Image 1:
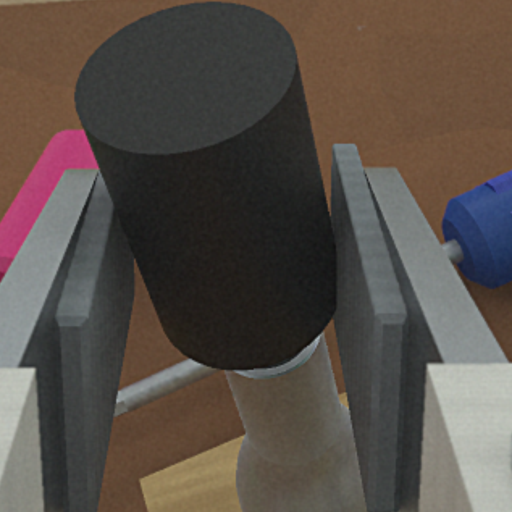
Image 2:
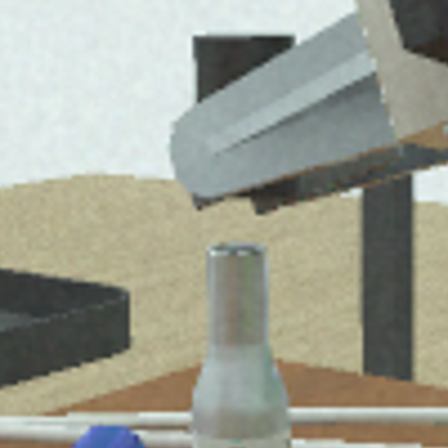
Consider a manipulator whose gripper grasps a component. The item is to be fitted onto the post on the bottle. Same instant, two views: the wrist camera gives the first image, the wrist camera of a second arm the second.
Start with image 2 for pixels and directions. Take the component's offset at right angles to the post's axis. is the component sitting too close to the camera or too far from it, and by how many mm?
too close to the camera, 1 mm
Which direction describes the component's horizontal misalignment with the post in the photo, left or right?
Right
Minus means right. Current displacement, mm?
-2 mm
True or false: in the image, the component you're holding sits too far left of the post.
False
